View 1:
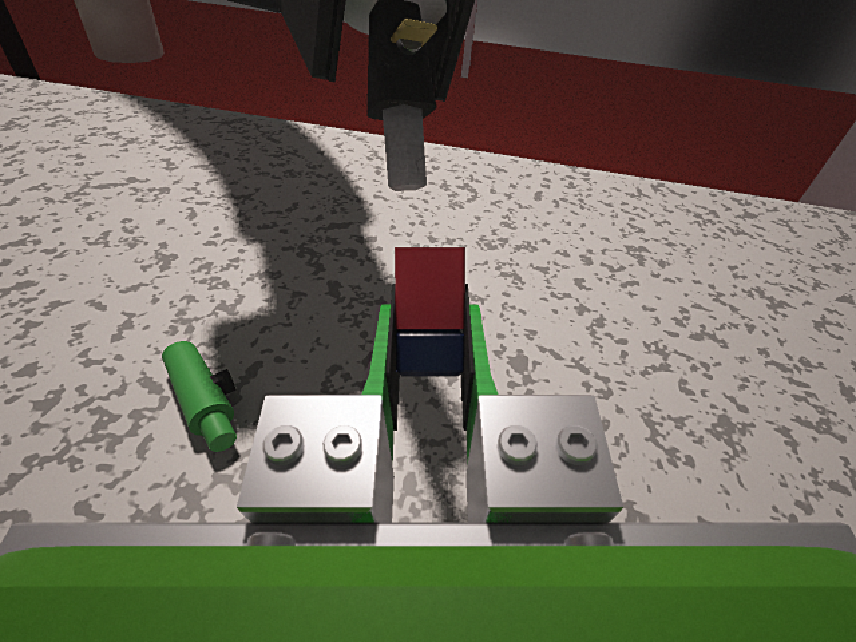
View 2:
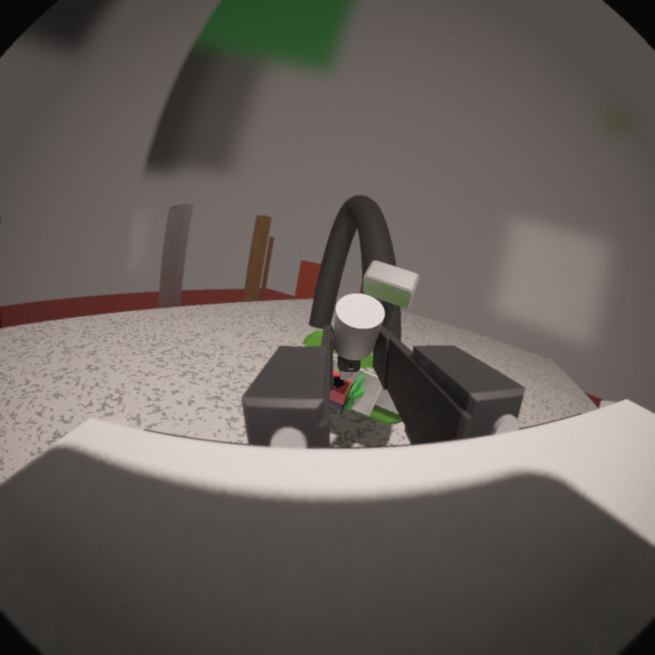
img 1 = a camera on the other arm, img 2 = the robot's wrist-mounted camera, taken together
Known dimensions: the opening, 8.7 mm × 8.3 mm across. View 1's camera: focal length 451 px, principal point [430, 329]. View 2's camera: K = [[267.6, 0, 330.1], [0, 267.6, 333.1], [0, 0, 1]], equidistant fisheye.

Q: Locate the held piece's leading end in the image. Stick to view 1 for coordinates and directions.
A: [407, 187]
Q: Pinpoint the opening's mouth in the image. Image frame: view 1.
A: [430, 248]
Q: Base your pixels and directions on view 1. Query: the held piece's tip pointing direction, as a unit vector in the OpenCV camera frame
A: [0.07, 0.99, 0.13]
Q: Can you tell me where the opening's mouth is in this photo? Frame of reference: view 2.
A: [338, 382]
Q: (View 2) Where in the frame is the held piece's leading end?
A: [345, 375]
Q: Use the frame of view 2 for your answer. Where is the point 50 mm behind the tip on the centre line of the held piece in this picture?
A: [358, 319]
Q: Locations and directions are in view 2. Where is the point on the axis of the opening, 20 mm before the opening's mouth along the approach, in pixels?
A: [339, 364]
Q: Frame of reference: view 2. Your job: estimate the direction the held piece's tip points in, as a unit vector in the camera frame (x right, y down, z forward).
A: [-0.06, 0.61, 0.79]
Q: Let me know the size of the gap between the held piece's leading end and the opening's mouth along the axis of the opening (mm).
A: 12.0 mm
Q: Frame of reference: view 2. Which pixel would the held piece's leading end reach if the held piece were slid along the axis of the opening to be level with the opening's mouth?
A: [344, 385]
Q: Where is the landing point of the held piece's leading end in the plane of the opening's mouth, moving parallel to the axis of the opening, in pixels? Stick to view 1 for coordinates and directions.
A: [407, 248]
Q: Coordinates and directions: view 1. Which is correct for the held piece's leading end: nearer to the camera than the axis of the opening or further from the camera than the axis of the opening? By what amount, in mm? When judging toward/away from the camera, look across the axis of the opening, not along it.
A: Further, 0.5 mm
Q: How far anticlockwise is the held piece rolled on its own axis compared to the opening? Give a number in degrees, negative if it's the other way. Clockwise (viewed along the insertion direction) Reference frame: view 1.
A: 26
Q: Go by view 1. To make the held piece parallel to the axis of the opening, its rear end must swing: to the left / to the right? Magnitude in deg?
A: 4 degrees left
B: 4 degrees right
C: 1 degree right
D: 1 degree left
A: B
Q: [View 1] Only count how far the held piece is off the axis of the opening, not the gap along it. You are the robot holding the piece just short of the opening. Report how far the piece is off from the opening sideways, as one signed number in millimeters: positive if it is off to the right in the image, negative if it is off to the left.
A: -4.6 mm
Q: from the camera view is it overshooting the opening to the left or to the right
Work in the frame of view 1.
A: to the left
